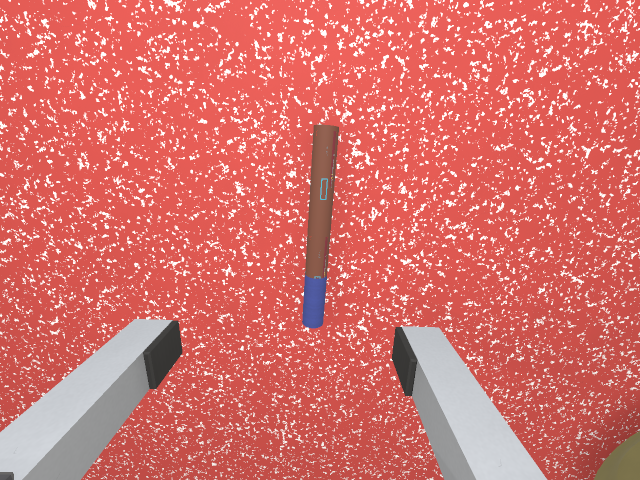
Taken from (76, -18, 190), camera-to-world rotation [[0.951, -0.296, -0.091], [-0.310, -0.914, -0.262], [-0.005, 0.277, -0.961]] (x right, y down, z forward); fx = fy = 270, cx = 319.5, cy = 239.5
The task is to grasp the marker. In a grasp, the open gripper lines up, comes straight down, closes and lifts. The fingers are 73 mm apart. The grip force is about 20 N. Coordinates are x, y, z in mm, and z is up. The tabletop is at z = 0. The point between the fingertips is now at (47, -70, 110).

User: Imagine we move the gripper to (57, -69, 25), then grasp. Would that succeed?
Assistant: No

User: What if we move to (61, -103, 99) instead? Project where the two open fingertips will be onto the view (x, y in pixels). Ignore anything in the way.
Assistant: (261, 376) and (437, 380)

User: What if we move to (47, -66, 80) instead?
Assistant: (210, 287) and (374, 292)

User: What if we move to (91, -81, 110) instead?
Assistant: (313, 327) and (528, 333)

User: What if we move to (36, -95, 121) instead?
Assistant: (166, 426) and (386, 432)

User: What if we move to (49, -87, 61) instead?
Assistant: (245, 303) and (381, 306)

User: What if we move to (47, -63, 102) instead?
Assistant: (183, 305) and (382, 310)

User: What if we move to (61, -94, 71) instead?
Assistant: (266, 319) and (411, 323)
